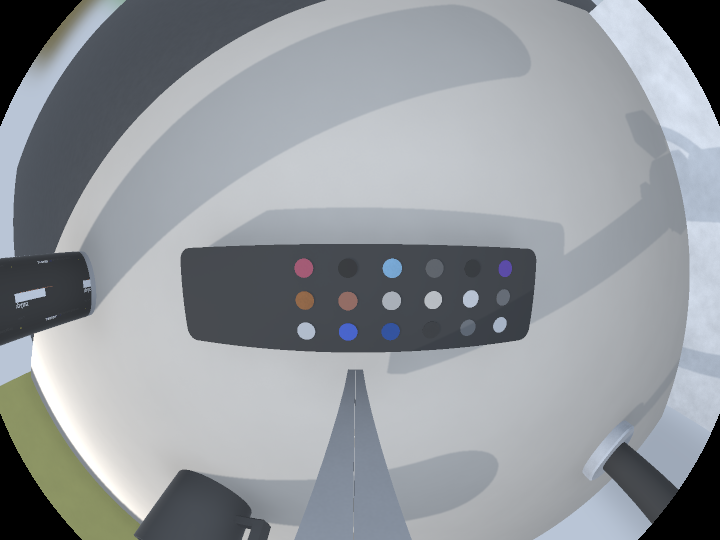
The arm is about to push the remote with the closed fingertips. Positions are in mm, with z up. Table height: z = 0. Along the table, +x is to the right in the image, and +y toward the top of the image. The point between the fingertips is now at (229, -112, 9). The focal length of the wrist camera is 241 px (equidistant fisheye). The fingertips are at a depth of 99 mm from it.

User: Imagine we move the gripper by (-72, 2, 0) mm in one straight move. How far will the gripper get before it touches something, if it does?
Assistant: All the way

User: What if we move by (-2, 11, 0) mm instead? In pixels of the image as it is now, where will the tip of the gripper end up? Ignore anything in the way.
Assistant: (351, 362)

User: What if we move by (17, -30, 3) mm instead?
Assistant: (390, 433)

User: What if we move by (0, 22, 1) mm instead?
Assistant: (354, 339)

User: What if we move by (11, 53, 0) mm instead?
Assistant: (383, 264)
